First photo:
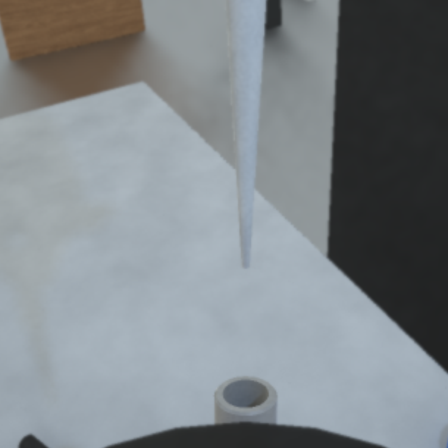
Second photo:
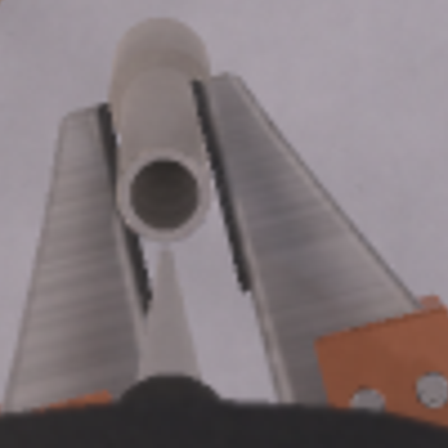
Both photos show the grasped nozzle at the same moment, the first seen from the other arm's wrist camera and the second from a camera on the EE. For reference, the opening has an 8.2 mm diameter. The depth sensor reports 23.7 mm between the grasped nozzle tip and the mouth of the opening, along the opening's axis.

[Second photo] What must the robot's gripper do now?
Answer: It's lined up and straight, so slide it straight in.
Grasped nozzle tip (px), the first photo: (245, 266)
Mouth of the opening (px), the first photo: (245, 393)
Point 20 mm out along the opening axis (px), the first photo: (245, 287)
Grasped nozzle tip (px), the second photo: (166, 254)
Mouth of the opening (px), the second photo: (164, 194)
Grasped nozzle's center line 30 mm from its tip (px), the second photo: (168, 357)
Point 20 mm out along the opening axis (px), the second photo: (165, 244)
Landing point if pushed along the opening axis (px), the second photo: (164, 194)
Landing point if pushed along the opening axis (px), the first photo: (245, 393)
